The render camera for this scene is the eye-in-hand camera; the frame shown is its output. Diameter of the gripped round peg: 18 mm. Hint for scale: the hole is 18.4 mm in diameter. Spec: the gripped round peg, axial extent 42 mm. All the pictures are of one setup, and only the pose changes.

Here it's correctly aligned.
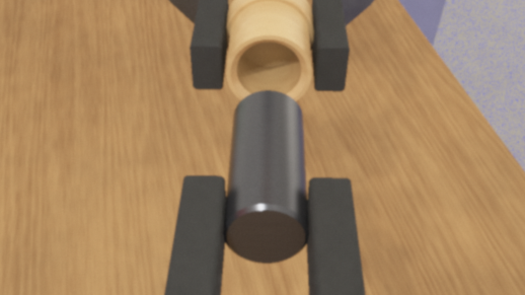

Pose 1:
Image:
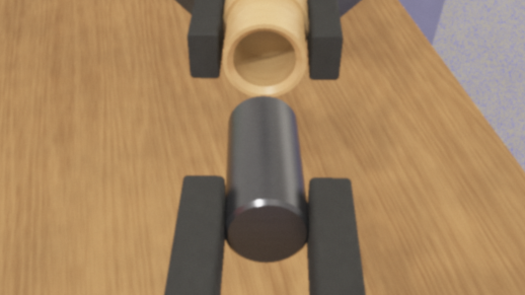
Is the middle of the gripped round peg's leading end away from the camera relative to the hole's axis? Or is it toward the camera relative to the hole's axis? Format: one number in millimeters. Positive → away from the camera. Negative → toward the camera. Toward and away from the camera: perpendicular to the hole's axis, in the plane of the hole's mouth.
2
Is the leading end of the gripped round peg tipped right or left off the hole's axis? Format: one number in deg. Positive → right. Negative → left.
-2.2
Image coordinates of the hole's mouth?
[264, 62]
